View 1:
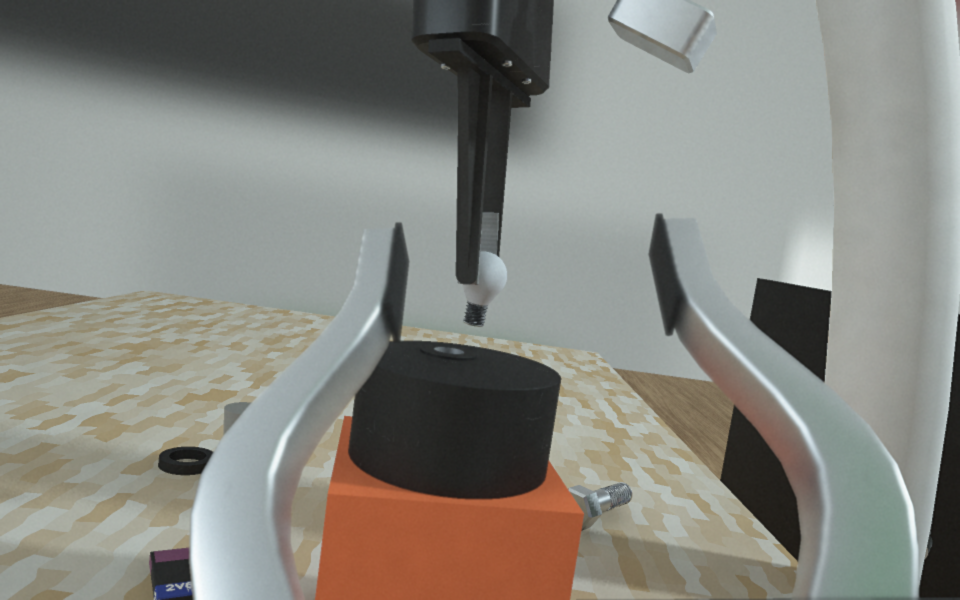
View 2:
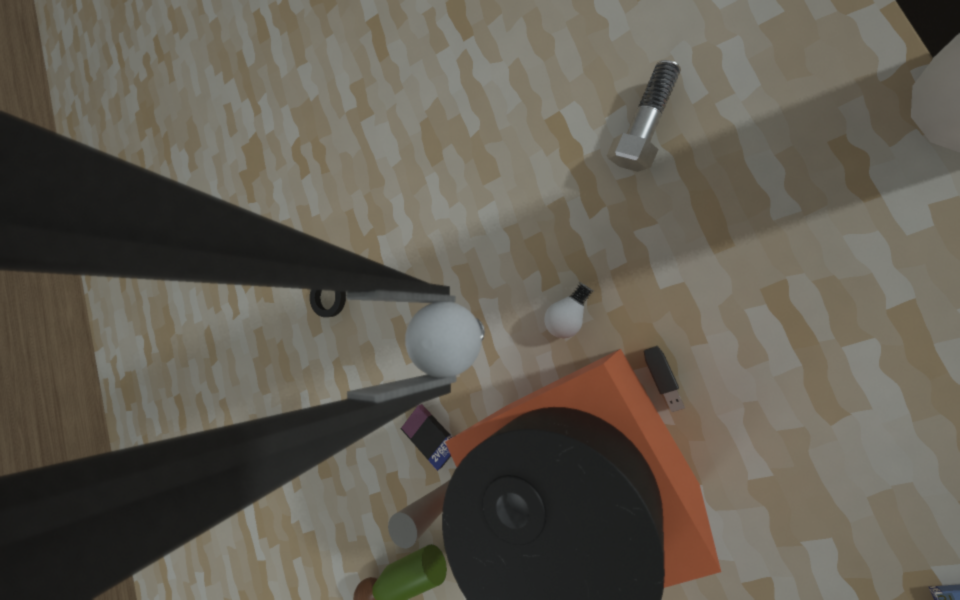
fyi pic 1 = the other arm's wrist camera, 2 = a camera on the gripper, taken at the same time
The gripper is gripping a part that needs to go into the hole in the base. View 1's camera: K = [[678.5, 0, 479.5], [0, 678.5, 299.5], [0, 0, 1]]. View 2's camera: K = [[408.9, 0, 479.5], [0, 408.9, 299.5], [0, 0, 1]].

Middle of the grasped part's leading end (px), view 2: (471, 331)
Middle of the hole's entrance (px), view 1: (449, 350)
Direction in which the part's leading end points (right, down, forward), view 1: [-0.20, 0.96, 0.19]
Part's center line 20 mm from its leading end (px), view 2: (451, 337)
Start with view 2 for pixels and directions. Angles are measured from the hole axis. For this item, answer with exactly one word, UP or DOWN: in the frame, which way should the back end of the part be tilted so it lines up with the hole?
UP
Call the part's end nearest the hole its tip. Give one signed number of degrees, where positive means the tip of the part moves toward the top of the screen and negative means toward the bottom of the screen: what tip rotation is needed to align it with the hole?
-3
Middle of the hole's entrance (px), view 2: (512, 510)
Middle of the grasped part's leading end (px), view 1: (473, 323)
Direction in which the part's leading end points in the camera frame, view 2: [0.31, -0.02, 0.95]
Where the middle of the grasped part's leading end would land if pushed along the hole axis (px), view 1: (472, 329)
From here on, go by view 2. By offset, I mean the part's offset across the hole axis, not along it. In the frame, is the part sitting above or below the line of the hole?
Above
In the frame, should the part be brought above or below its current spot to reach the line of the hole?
Below
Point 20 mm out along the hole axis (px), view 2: (492, 537)
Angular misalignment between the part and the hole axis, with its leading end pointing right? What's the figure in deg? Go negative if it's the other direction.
-5
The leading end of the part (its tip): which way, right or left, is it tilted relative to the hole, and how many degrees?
Left, 5°
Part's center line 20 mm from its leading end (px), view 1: (480, 287)
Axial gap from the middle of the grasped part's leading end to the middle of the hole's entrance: 3 mm
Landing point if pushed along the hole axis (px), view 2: (474, 331)
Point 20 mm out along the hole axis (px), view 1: (455, 305)
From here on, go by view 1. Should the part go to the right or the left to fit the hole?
It should go to the left.
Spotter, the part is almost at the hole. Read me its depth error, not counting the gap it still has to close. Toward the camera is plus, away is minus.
-68 mm
